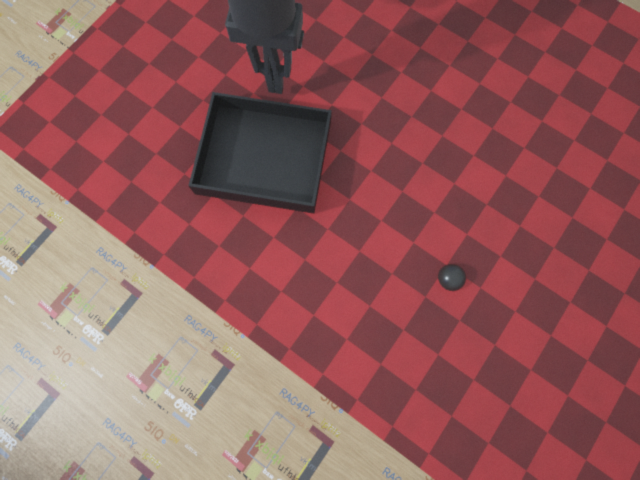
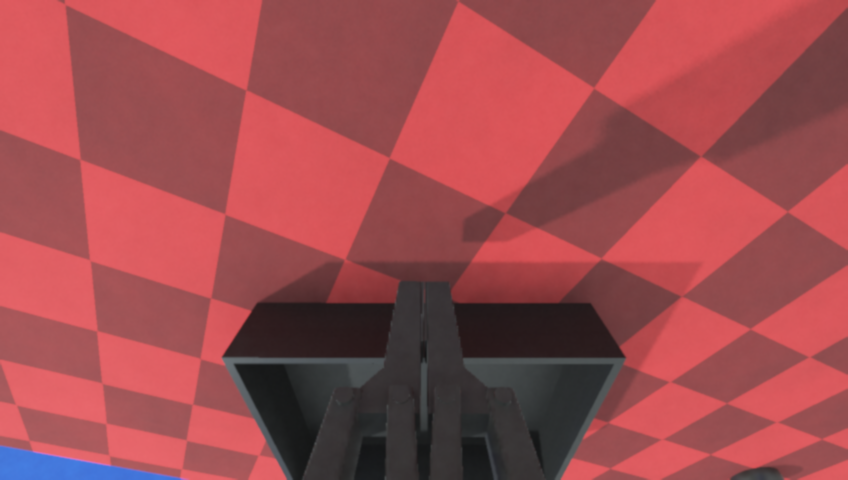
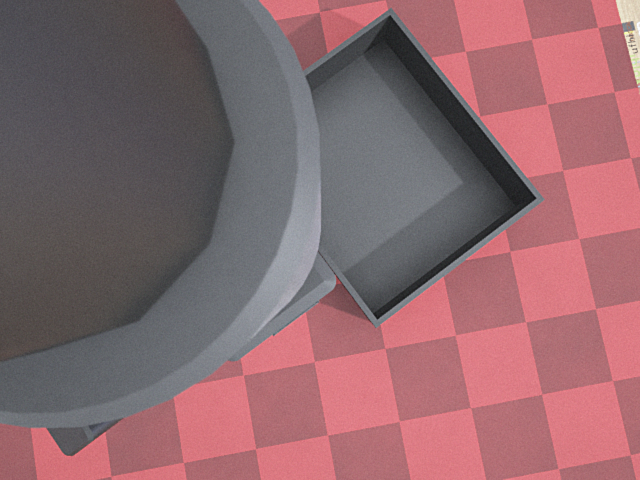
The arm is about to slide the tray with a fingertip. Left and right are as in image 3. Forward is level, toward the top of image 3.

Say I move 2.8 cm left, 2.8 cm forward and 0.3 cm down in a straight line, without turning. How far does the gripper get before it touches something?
All the way
